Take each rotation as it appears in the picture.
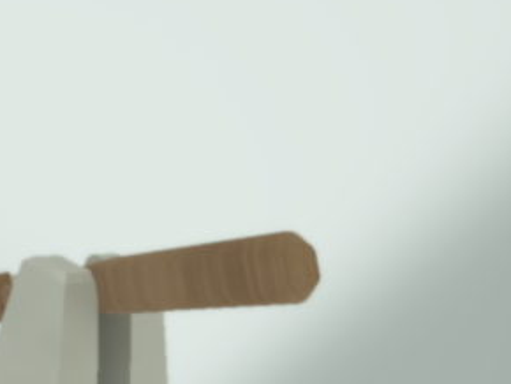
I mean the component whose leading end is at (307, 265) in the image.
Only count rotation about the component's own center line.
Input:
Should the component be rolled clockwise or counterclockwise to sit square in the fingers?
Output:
clockwise
